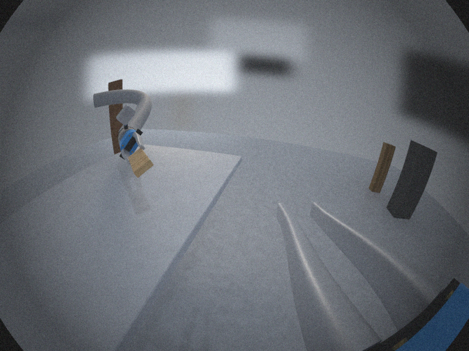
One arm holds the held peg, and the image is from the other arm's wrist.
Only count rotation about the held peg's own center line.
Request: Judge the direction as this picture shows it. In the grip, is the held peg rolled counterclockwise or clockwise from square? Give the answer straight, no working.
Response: Clockwise
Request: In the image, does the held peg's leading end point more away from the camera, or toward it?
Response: Toward
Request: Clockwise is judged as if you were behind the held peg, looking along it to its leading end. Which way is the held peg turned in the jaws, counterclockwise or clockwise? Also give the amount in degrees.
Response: 19.5° counterclockwise
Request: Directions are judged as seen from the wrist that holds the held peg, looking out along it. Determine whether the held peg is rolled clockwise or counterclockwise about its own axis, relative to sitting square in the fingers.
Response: Counterclockwise
